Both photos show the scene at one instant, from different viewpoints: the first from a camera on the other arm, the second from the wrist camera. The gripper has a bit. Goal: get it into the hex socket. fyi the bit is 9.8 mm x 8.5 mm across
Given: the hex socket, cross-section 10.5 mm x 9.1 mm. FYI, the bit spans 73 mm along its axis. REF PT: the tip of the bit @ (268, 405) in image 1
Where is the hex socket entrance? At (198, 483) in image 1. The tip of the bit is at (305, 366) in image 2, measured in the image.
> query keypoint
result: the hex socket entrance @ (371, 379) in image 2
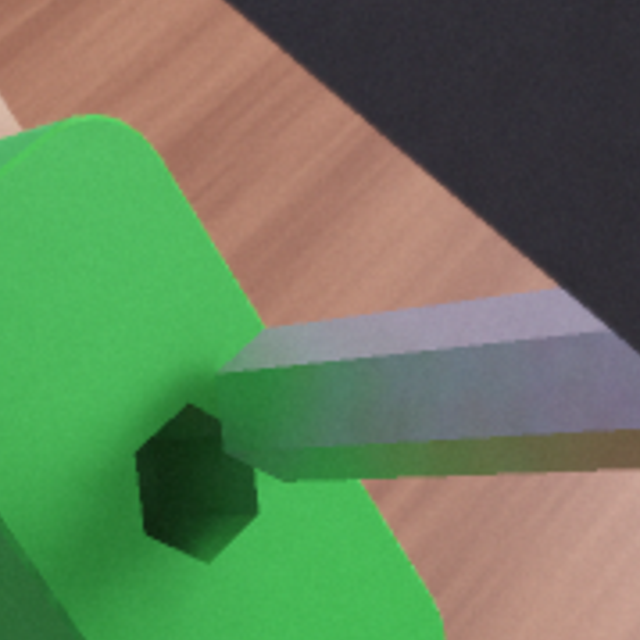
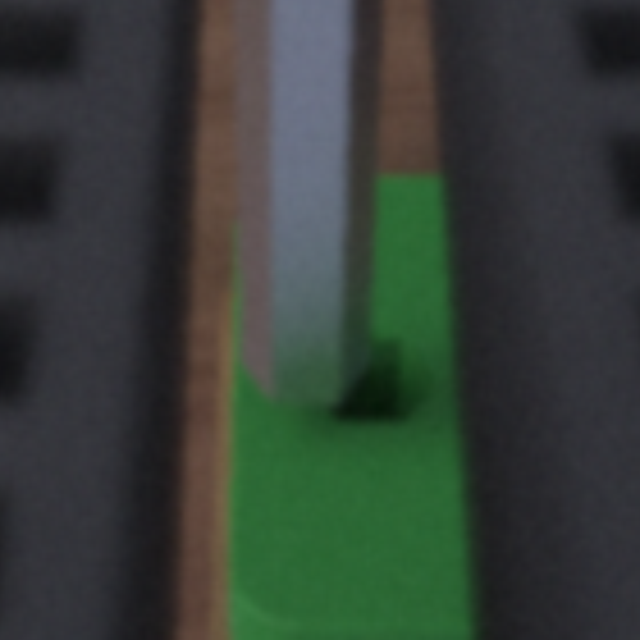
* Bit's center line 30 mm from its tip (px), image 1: (604, 376)
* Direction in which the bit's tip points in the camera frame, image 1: [-0.55, 0.06, 0.83]
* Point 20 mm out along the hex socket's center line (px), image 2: (378, 196)
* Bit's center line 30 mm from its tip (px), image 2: (308, 70)
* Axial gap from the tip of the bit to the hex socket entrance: 4.0 mm
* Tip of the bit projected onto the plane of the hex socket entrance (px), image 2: (305, 400)
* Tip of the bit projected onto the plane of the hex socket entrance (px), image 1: (232, 408)

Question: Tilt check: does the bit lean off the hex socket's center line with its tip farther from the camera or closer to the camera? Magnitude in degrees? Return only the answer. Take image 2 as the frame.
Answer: Farther, 1°

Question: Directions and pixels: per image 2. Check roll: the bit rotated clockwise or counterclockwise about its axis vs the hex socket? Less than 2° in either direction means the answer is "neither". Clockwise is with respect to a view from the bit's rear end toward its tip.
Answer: neither

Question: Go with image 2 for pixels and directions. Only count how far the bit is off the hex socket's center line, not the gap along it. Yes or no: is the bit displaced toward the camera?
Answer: Yes

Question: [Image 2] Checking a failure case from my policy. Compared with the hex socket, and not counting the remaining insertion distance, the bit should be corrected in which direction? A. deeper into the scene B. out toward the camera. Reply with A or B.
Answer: A

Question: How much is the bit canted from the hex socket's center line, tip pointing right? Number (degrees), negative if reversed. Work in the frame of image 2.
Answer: 0
